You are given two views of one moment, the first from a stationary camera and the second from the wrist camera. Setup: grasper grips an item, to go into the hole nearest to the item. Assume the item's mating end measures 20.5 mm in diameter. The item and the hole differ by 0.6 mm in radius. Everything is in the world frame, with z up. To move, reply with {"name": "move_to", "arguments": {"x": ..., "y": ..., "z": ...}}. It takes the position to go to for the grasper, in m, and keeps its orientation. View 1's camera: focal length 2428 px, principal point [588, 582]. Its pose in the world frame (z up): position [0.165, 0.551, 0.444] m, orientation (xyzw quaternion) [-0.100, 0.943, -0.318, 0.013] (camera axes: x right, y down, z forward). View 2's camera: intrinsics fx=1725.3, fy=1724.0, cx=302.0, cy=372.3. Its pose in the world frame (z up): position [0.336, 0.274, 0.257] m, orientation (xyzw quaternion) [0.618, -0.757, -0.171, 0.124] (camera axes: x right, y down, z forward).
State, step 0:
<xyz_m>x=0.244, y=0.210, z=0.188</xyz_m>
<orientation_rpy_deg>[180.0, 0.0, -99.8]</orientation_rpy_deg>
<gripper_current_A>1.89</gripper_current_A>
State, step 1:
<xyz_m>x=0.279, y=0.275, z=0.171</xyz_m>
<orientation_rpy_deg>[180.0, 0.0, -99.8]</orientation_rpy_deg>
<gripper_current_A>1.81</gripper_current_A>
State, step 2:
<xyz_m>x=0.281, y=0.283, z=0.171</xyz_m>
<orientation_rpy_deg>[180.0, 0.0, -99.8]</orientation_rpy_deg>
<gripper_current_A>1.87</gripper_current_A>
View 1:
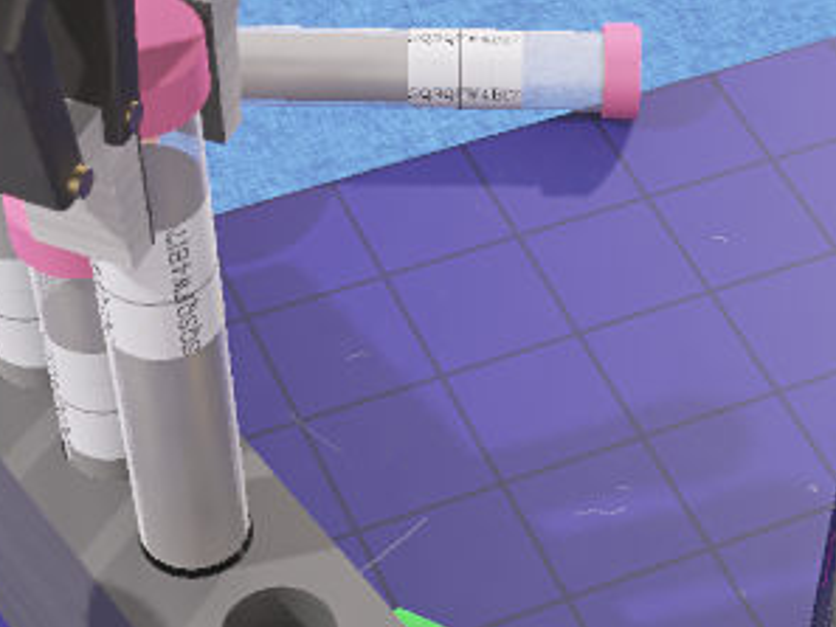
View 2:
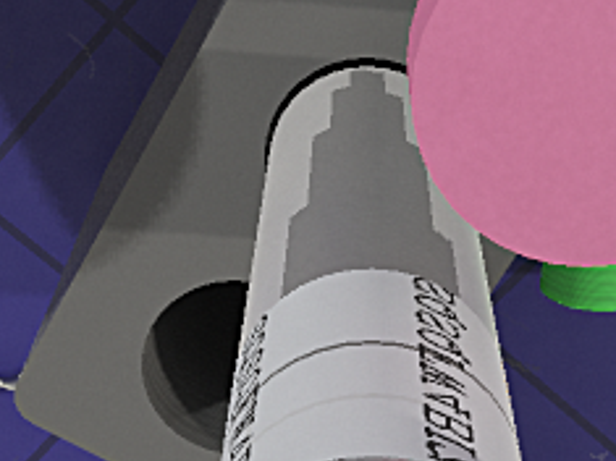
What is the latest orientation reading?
[180.0, 0.0, -99.8]

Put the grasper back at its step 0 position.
{"name": "move_to", "arguments": {"x": 0.244, "y": 0.210, "z": 0.188}}

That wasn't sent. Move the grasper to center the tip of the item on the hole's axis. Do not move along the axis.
{"name": "move_to", "arguments": {"x": 0.281, "y": 0.283, "z": 0.171}}
